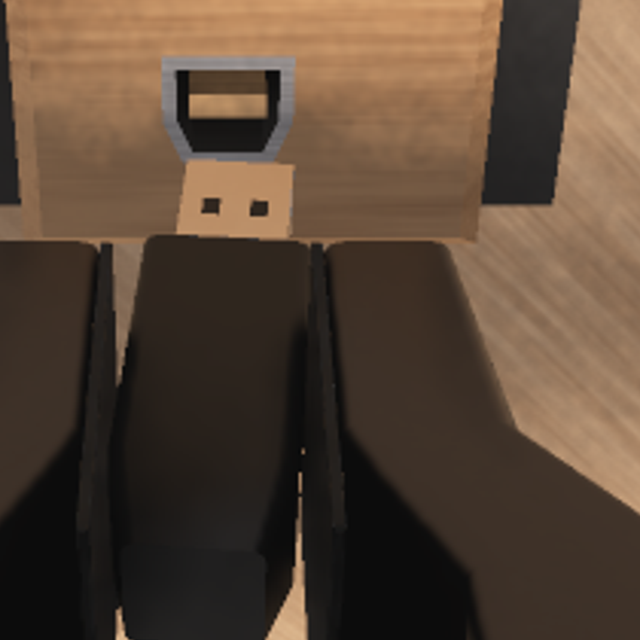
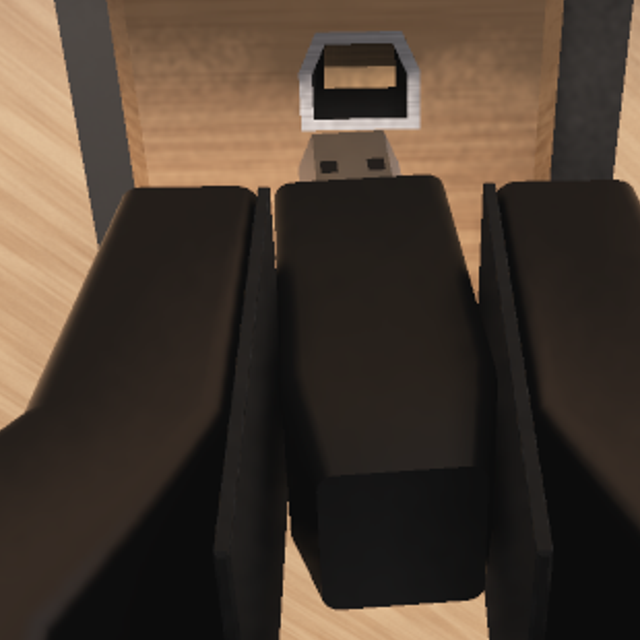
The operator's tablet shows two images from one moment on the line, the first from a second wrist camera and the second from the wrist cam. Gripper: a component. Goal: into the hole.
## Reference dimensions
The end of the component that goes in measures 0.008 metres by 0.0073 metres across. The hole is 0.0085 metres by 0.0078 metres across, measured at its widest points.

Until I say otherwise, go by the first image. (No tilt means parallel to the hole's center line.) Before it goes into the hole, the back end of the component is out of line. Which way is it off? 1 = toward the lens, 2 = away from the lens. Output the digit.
2
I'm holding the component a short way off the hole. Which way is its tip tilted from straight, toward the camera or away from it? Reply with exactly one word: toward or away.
toward
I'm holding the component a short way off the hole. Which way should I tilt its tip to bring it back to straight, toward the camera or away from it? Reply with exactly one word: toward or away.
away
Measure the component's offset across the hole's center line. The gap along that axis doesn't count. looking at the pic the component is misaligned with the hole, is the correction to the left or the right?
to the left
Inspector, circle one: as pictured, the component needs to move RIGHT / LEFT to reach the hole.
Left
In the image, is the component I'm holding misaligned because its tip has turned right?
Yes
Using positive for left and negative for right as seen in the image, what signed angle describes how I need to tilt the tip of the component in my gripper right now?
5°
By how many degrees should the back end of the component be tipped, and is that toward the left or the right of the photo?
5°, toward the right.
